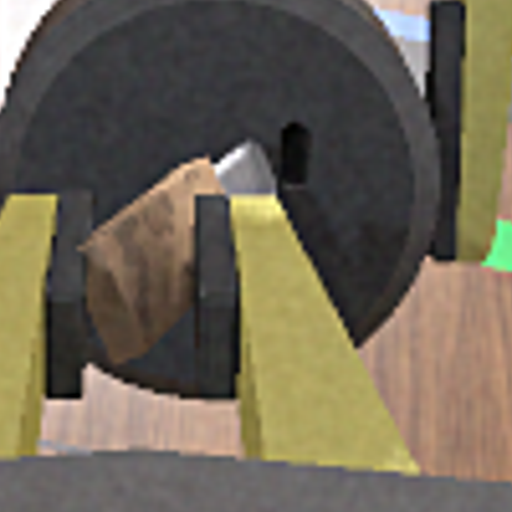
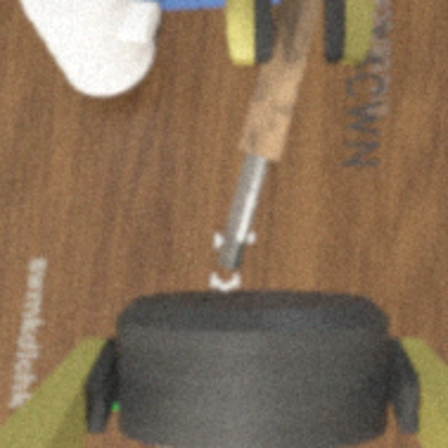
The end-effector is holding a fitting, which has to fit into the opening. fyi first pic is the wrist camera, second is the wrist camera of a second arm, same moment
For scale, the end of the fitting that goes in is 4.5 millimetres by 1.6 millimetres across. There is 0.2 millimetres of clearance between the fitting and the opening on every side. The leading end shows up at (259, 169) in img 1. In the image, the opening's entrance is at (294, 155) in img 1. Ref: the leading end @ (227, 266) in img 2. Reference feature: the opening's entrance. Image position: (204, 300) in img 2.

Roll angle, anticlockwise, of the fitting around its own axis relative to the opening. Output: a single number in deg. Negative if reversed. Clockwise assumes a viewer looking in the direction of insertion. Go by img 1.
26
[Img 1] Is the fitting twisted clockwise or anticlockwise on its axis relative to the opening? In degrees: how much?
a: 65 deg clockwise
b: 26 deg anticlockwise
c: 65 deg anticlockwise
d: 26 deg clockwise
b
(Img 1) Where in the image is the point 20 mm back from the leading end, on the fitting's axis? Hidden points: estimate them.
(190, 229)
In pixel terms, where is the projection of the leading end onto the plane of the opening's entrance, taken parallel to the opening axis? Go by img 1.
(256, 154)
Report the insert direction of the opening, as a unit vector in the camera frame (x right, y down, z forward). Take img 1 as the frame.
[-0.02, -0.28, 0.96]
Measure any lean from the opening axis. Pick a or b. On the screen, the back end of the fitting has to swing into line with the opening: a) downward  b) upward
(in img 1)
a
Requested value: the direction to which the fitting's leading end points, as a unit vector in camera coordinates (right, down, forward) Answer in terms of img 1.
[0.25, -0.21, 0.94]
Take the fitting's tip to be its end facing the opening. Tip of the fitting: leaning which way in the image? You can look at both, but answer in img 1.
Right
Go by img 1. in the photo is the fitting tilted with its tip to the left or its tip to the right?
right
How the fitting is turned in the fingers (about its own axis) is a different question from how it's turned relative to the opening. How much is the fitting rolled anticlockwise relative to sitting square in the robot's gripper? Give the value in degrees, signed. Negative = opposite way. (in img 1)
26
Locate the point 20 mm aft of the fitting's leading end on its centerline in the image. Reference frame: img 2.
(272, 104)
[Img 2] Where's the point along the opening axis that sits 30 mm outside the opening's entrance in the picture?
(203, 47)
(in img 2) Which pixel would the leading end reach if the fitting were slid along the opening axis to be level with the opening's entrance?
(227, 300)
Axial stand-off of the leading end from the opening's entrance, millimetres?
4.2 mm
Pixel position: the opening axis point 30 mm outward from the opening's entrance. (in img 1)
(324, 278)
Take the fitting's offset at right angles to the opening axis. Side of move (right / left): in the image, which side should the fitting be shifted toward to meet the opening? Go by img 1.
Right
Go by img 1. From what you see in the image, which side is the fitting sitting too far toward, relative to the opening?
The left
